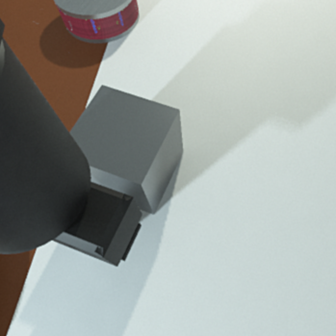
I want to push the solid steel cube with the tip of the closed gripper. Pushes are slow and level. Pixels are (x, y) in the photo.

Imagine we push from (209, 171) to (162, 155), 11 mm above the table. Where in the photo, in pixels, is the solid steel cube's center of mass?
(129, 152)

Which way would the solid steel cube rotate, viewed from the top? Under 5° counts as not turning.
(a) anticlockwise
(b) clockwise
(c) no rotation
a
